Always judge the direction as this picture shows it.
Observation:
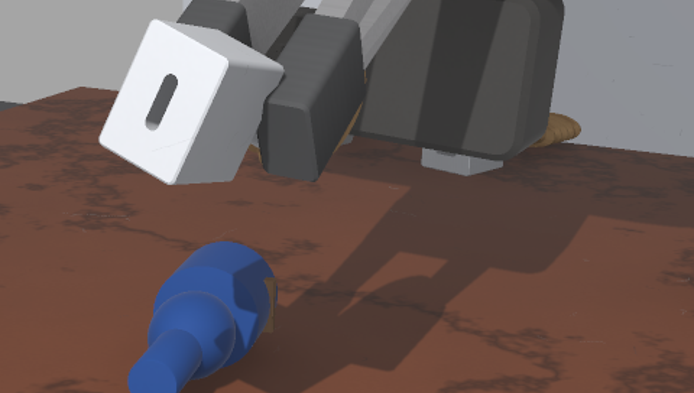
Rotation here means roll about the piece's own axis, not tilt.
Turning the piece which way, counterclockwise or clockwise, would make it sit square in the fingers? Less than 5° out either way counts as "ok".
Counterclockwise
